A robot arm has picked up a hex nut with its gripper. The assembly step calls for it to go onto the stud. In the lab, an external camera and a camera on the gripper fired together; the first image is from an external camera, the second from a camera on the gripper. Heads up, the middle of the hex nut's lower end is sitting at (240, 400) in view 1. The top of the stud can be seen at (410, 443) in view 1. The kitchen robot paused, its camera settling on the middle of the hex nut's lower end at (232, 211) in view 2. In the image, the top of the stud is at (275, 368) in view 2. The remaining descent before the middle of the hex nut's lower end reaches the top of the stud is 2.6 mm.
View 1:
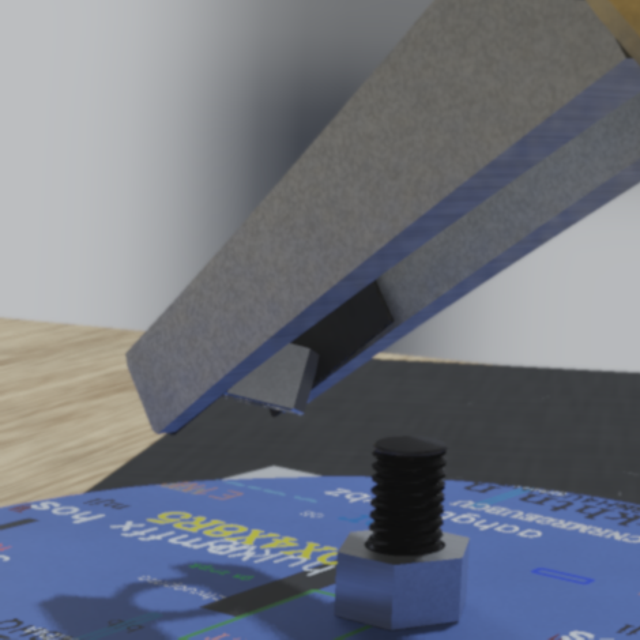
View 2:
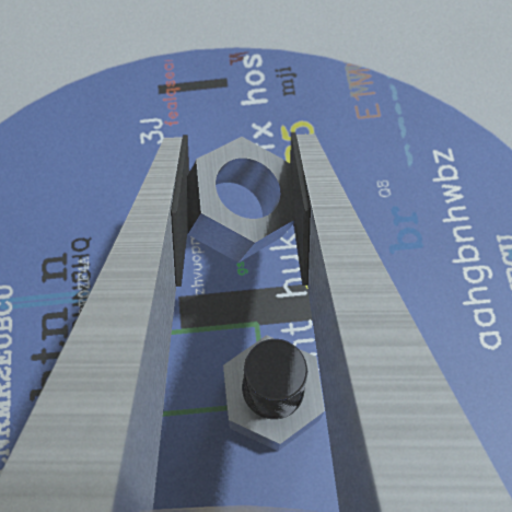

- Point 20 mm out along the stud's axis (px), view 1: (419, 291)
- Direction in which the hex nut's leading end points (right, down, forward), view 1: [-0.22, 0.94, -0.25]
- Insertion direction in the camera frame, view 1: [-0.06, 1.00, 0.02]
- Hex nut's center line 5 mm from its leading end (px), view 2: (241, 197)
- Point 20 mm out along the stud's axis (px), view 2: (281, 330)
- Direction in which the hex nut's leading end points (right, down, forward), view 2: [-0.24, 0.42, 0.87]
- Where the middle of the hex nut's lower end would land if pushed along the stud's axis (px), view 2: (232, 217)
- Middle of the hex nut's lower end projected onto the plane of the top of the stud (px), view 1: (239, 419)
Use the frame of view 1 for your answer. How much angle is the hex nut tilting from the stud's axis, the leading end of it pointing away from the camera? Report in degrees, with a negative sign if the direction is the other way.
-13
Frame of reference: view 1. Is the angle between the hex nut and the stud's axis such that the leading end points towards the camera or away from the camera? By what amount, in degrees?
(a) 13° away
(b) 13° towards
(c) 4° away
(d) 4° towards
b
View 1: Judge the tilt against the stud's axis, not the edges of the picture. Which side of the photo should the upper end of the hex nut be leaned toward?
The left.
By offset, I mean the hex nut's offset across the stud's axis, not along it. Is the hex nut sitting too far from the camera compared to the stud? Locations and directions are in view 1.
Yes
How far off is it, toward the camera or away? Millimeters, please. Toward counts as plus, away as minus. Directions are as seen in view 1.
-14 mm
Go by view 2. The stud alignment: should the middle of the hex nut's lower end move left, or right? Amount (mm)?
8 mm right
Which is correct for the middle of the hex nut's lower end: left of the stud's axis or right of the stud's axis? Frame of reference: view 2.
Left
